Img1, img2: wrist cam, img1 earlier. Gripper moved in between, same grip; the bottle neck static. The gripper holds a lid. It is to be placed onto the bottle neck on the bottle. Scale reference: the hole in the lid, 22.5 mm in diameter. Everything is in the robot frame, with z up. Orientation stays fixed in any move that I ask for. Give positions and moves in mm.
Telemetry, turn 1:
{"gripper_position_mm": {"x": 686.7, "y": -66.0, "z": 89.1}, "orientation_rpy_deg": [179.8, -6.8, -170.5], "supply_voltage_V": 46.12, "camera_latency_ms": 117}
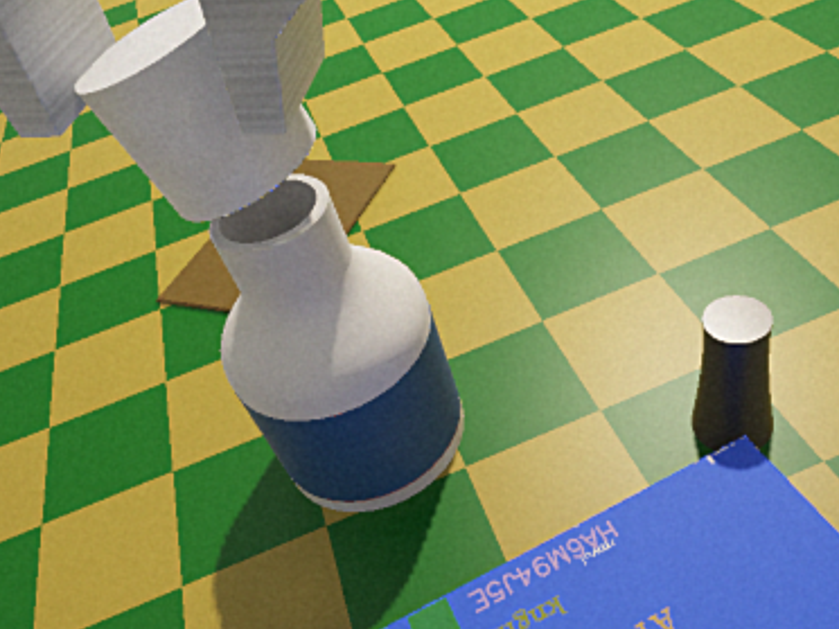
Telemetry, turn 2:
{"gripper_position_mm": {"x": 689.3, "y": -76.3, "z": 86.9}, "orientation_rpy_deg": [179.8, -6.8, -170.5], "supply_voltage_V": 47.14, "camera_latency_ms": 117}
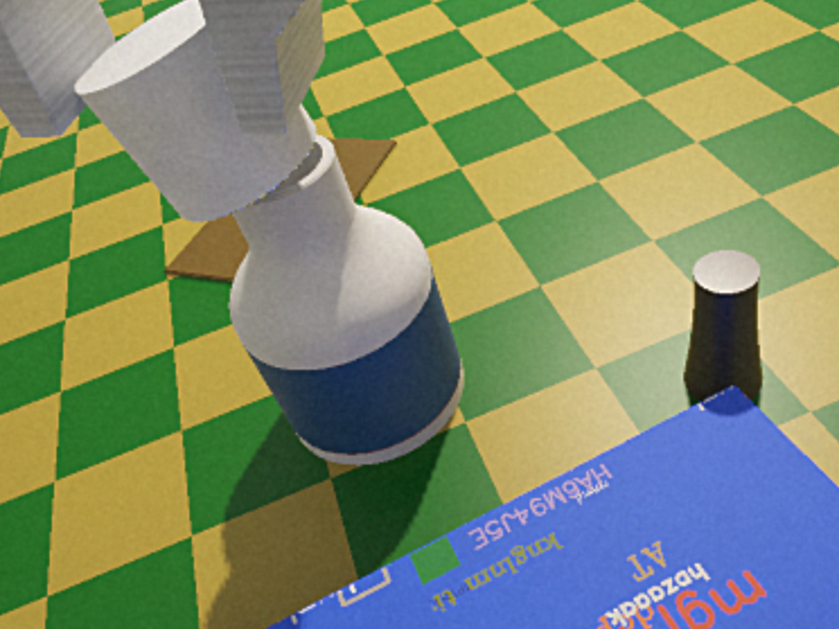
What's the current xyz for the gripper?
{"x": 689.3, "y": -76.3, "z": 86.9}
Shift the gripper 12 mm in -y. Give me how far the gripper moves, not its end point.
{"x": 0.0, "y": -12.0, "z": 0.0}
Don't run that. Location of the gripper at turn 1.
{"x": 686.7, "y": -66.0, "z": 89.1}
